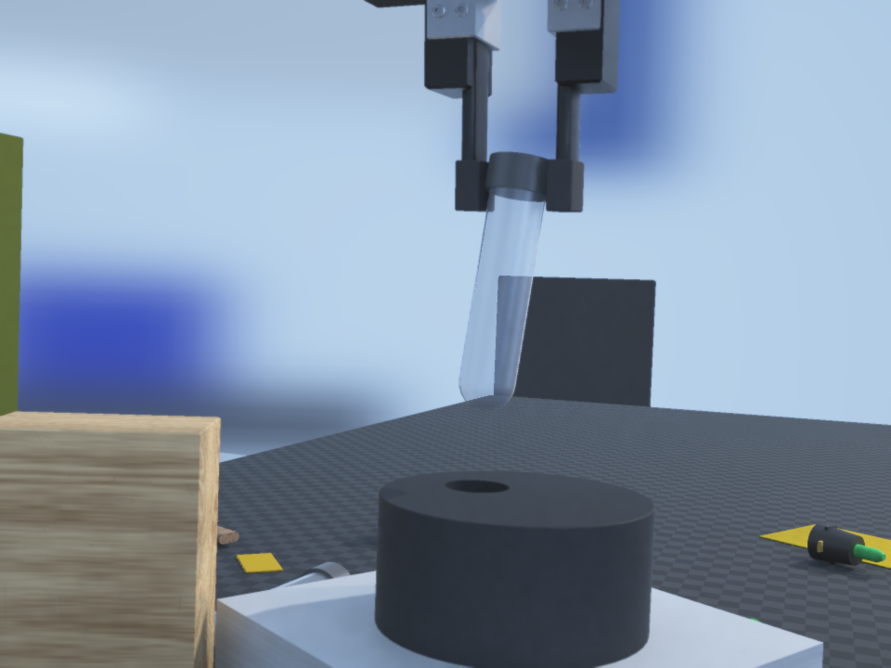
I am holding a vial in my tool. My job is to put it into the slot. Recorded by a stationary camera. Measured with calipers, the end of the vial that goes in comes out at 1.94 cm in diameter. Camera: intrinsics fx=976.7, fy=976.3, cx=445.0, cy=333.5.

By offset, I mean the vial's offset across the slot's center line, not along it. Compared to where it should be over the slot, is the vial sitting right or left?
right
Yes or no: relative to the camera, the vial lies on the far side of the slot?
Yes
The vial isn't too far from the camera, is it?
Yes, it is.
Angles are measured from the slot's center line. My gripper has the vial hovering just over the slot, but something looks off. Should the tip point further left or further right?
Further right.
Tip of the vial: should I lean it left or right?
Right.
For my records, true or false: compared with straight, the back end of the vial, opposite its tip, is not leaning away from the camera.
False
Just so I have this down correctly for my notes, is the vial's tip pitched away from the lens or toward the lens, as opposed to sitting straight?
Toward
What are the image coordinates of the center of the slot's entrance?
(476, 486)
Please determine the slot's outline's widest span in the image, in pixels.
65
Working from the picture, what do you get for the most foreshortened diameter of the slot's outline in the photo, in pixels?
12
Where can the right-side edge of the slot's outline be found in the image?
(509, 487)
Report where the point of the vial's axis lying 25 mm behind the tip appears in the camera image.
(494, 337)
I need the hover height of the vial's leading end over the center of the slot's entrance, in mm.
25
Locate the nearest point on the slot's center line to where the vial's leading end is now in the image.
(479, 411)
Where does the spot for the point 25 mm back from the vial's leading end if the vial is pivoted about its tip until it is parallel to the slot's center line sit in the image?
(485, 336)
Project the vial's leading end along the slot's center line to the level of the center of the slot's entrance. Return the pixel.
(479, 484)
